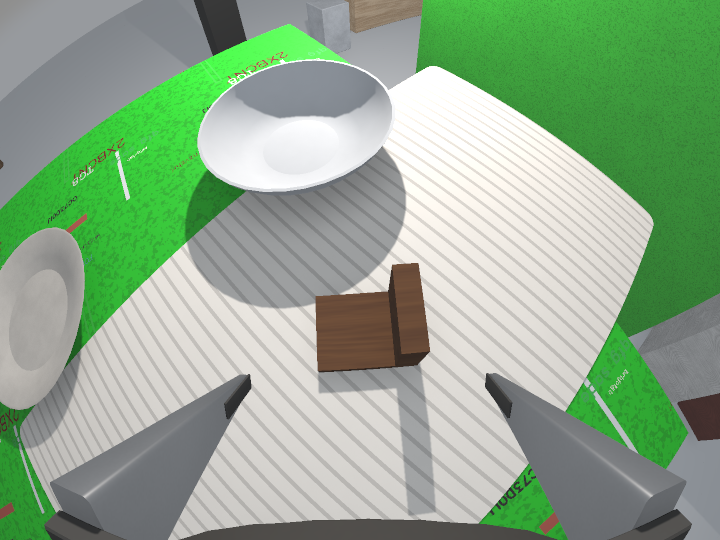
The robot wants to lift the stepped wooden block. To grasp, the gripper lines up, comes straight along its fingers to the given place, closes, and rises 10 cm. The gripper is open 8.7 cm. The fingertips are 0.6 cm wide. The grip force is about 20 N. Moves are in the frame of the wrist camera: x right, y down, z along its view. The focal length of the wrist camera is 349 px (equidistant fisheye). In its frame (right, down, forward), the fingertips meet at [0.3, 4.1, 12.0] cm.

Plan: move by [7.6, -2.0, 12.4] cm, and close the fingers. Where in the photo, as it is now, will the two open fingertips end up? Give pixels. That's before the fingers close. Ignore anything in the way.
[410, 300] and [522, 297]

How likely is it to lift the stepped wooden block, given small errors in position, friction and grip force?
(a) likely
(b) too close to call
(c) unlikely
c
